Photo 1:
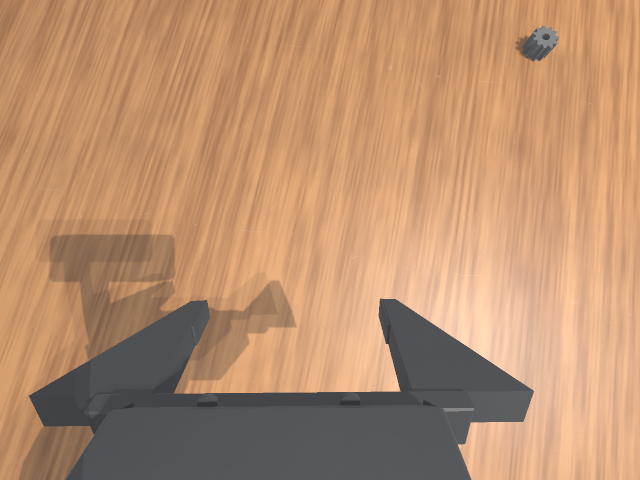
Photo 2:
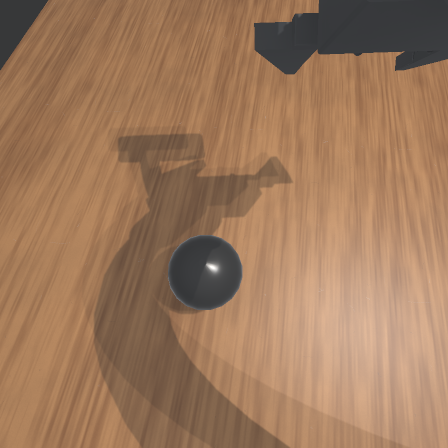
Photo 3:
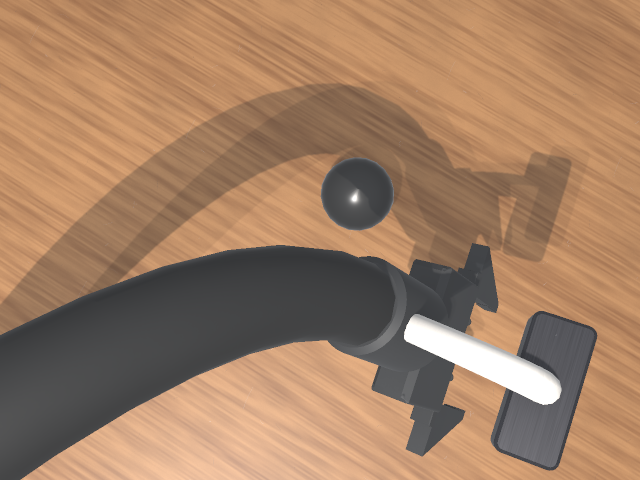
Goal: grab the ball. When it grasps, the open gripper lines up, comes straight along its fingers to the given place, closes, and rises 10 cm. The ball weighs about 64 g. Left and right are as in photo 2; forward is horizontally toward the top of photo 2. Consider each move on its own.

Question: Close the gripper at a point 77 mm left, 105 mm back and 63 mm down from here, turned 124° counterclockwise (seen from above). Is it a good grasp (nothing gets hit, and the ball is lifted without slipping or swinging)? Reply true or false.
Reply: false

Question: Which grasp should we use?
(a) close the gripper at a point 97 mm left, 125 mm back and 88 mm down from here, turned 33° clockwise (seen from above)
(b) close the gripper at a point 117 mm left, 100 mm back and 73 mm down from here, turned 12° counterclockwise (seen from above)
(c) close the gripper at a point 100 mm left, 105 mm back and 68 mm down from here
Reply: (a)
